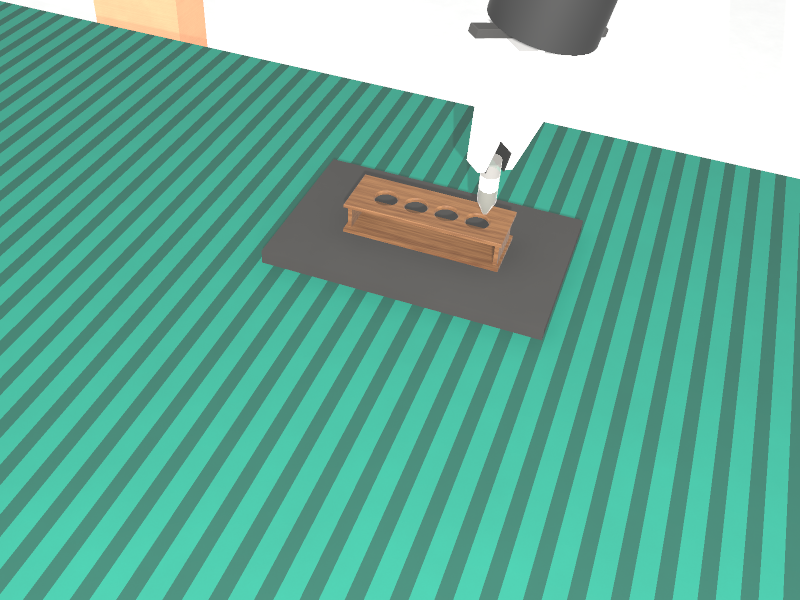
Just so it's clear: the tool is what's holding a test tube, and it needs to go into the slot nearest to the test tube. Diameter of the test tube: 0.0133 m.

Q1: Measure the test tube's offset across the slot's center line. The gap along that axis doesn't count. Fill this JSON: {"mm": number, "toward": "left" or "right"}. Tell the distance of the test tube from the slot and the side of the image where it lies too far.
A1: {"mm": 4, "toward": "right"}
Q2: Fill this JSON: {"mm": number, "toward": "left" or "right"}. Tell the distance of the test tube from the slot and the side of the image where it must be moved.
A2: {"mm": 4, "toward": "left"}
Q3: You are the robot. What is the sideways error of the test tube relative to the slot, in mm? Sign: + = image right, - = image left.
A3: +4 mm
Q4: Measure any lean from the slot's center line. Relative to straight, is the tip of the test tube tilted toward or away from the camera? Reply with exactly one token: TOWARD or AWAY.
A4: AWAY
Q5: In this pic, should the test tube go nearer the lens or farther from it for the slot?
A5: Nearer
